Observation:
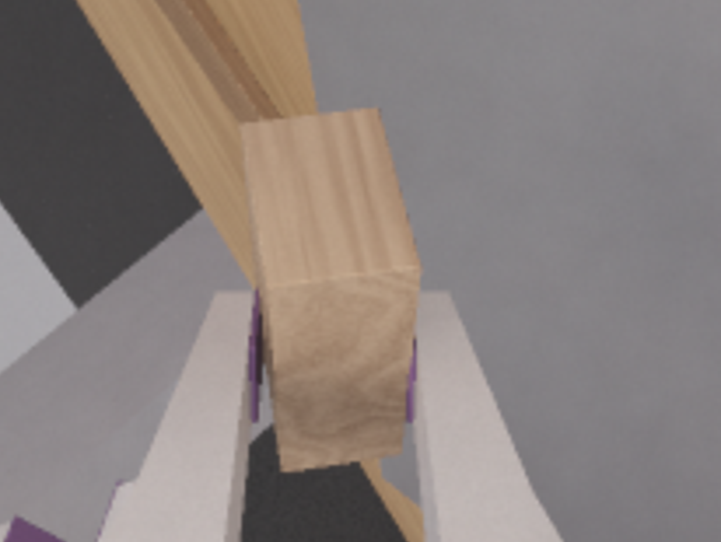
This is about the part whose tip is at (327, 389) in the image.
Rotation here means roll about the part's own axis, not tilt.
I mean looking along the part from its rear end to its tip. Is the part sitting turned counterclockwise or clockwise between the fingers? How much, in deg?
10° counterclockwise
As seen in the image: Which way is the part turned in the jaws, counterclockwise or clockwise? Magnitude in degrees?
10° counterclockwise
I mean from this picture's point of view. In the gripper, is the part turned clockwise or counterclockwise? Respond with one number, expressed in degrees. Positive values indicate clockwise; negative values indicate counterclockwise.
-10
